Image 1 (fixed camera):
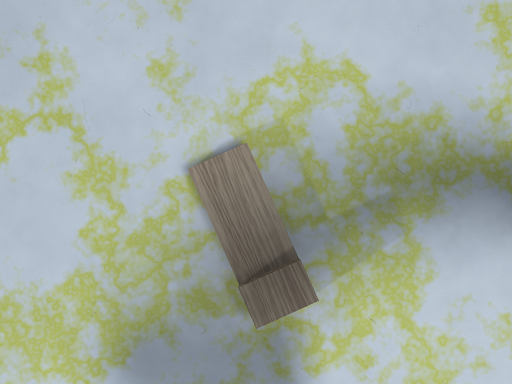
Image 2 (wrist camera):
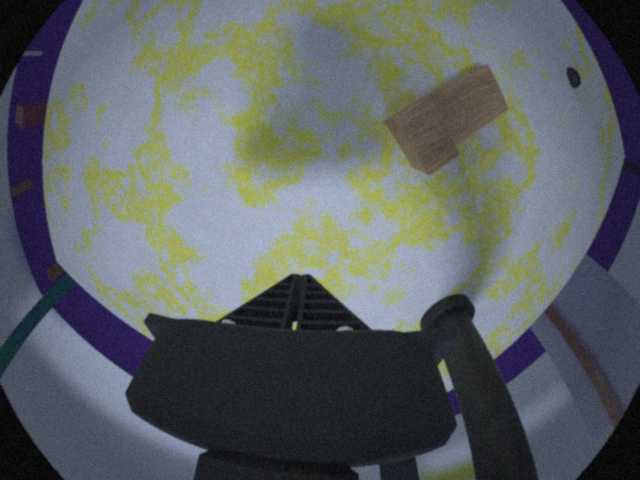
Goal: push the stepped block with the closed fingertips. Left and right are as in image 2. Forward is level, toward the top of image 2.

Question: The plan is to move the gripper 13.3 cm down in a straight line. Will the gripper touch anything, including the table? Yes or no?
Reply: Yes
